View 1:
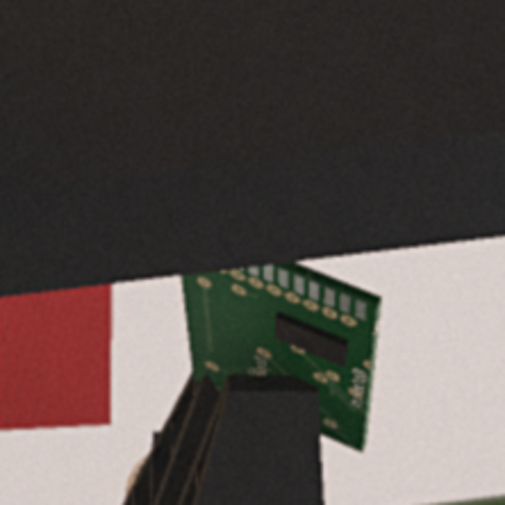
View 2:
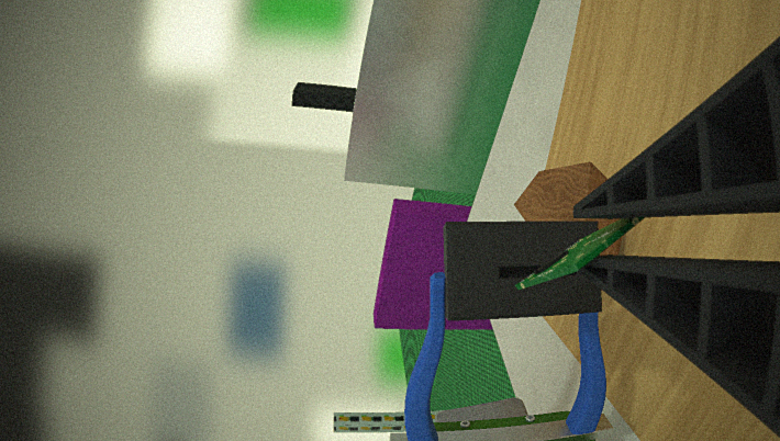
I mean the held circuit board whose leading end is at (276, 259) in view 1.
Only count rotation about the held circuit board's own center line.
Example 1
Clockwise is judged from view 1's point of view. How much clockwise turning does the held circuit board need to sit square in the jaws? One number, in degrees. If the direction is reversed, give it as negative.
-31

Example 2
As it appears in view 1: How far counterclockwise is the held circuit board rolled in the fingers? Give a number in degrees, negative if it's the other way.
-31

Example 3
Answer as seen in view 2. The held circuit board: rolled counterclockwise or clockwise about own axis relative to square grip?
counterclockwise

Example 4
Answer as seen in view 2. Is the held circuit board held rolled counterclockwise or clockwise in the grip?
counterclockwise
